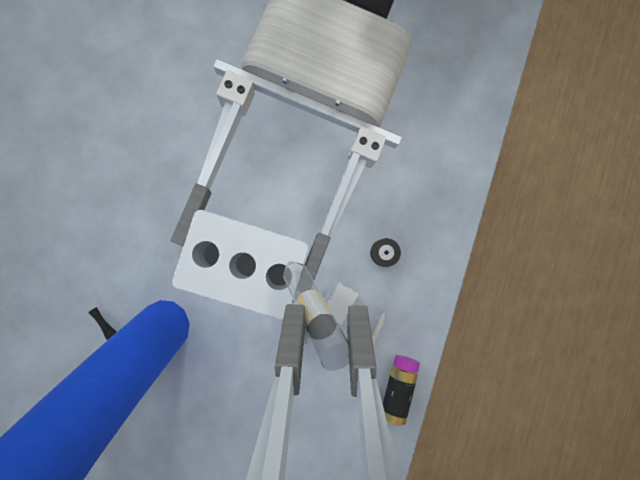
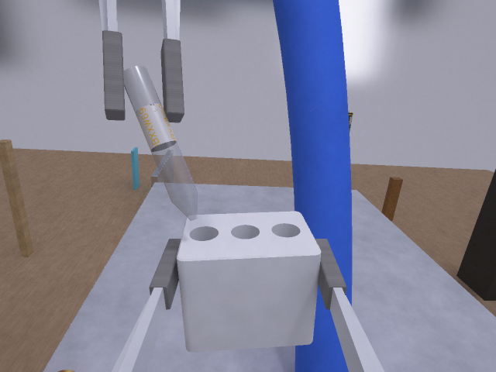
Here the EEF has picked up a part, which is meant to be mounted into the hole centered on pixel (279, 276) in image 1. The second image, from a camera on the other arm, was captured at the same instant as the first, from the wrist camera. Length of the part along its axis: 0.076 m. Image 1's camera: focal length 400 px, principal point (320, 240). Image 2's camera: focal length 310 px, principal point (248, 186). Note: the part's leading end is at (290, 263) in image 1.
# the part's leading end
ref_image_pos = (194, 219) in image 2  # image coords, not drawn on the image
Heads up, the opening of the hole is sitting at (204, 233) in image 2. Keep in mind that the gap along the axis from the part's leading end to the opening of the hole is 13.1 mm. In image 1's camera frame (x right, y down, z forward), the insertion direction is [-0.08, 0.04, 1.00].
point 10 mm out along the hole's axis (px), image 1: (278, 277)
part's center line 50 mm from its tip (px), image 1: (317, 317)
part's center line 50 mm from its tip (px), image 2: (154, 123)
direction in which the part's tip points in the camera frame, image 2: [0.38, 0.92, 0.00]
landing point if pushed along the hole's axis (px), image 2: (195, 243)
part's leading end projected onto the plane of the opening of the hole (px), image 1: (289, 262)
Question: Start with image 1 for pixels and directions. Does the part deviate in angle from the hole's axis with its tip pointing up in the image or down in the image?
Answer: up
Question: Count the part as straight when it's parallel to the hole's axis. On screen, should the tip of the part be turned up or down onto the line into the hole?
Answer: down
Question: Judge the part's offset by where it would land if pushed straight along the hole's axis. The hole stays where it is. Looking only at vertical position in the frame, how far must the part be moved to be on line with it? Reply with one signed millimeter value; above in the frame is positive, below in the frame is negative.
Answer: -8.0 mm
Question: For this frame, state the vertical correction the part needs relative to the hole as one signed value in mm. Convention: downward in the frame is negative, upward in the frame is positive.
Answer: -8.0 mm
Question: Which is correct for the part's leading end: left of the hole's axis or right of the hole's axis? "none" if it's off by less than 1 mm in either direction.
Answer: right
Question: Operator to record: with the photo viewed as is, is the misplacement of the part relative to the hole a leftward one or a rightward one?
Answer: Rightward
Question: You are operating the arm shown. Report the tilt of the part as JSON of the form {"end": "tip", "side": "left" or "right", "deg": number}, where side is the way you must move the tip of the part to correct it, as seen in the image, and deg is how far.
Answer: {"end": "tip", "side": "right", "deg": 13}
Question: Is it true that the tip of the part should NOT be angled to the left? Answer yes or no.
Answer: yes
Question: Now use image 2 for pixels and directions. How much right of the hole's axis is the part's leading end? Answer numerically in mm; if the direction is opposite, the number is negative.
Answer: -4.5
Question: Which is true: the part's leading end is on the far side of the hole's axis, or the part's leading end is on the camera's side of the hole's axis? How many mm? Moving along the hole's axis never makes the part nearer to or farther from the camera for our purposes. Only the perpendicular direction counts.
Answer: camera's side, 9.1 mm
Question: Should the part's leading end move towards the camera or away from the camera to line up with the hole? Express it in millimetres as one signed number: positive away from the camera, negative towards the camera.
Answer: +9.1
